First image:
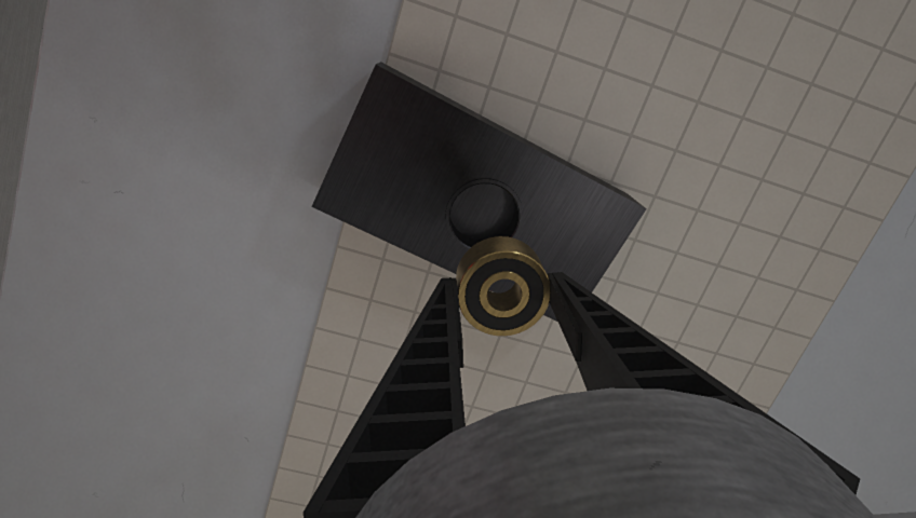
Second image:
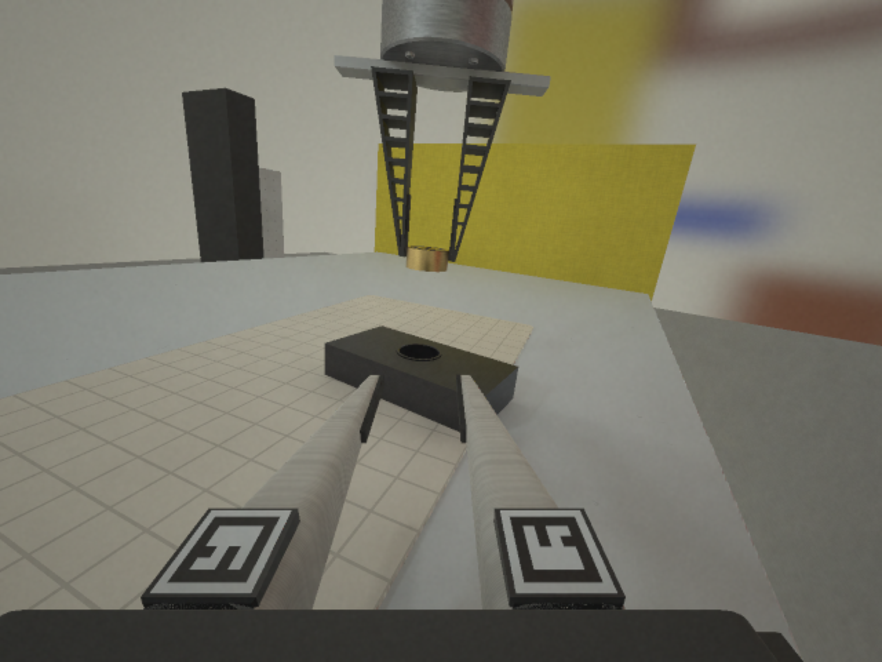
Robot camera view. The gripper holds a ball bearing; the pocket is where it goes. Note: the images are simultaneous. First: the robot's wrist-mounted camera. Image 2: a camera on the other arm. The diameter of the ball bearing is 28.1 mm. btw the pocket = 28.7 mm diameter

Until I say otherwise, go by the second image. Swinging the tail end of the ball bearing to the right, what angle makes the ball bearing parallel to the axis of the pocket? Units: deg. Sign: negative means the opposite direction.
0
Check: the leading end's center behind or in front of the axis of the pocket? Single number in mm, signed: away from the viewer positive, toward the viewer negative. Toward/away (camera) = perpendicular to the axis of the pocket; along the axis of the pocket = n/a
2.1
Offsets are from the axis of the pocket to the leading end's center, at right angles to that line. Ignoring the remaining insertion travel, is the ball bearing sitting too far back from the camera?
Yes.
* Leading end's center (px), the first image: [499, 277]
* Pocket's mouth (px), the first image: [484, 217]
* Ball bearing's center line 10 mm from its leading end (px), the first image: [503, 290]
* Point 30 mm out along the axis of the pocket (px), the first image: [491, 241]
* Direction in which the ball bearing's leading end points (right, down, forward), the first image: [-0.04, -0.36, 0.93]
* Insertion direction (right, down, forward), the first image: [-0.04, -0.36, 0.93]
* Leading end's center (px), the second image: [426, 268]
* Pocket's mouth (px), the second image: [419, 350]
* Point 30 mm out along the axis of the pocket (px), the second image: [422, 310]
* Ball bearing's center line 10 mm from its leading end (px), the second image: [427, 253]
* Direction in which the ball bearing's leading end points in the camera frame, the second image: [-0.09, 0.95, 0.30]
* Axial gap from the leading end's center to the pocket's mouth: 59.1 mm
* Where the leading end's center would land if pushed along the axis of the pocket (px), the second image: [419, 349]
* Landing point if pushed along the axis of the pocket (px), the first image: [483, 222]
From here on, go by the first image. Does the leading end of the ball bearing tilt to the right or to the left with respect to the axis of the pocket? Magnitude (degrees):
0°
